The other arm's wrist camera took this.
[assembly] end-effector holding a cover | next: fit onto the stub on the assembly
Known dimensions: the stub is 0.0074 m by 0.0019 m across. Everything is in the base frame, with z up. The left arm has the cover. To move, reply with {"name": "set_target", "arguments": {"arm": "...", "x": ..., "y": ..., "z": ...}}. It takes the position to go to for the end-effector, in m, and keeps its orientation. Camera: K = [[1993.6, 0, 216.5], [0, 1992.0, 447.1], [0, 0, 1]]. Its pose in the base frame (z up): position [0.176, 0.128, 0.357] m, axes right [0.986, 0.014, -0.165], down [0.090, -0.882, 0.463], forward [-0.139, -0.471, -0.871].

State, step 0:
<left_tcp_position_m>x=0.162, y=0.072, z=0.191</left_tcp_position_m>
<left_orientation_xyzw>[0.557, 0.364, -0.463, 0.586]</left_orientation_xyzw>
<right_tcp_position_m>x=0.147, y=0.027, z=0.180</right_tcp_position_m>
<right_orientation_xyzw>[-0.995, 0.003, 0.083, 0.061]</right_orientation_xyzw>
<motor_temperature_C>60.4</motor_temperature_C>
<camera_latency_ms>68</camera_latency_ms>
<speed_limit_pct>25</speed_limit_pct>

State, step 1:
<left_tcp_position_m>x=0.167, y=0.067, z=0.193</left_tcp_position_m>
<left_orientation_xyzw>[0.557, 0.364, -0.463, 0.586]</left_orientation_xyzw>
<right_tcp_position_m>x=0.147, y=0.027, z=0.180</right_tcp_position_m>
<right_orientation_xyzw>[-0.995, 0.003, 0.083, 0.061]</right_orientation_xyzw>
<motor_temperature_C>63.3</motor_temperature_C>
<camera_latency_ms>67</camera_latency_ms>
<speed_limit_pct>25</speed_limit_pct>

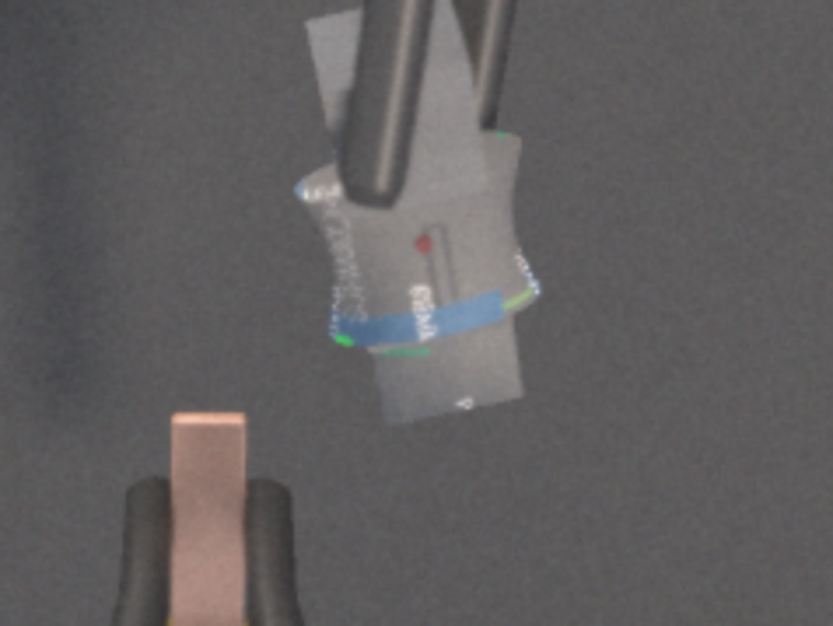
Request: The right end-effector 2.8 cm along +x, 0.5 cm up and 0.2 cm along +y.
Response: {"name": "set_target", "arguments": {"arm": "right", "x": 0.175, "y": 0.029, "z": 0.185}}
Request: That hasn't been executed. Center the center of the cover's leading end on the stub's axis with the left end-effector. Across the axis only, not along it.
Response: {"name": "set_target", "arguments": {"arm": "left", "x": 0.144, "y": 0.067, "z": 0.197}}
